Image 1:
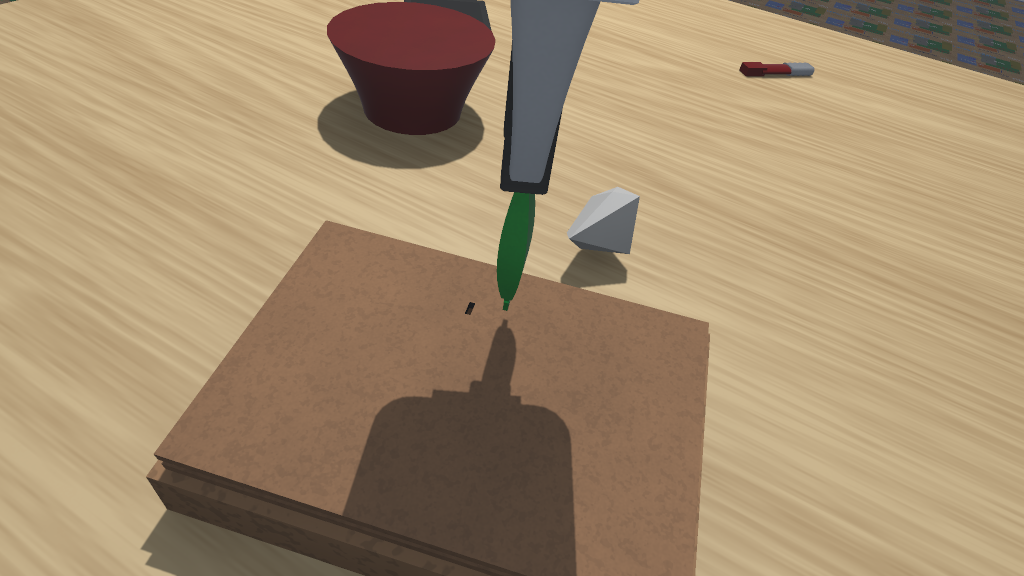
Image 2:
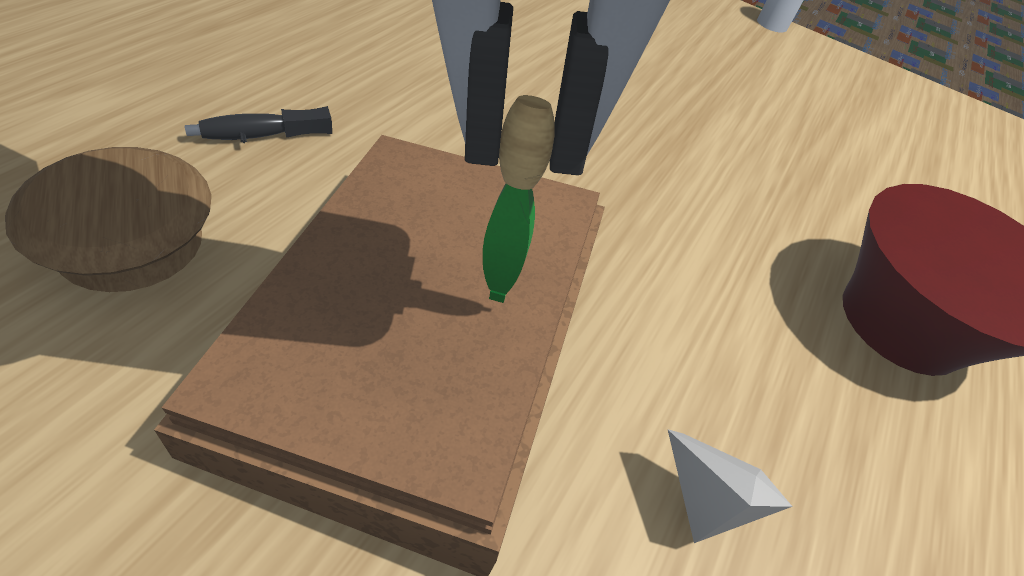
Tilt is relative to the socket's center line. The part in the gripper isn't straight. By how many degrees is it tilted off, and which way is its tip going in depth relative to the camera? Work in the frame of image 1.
3°, tip toward the camera
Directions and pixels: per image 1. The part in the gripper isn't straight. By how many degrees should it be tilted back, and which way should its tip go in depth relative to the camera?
3°, tip away from the camera
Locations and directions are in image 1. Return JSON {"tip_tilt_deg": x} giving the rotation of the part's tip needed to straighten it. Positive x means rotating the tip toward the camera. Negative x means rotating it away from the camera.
{"tip_tilt_deg": -3}
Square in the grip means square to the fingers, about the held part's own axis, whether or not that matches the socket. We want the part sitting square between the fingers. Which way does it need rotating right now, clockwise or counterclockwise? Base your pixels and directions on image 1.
It needs rotating counterclockwise, by 11°.
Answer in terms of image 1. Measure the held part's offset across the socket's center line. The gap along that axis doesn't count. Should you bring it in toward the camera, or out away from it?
Out away from it
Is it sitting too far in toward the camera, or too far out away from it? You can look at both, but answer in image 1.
Too far in toward the camera
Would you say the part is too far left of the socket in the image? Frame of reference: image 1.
No
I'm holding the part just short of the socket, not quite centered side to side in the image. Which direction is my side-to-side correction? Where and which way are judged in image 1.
Leftward.
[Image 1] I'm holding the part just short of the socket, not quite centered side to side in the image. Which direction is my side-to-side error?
Rightward.
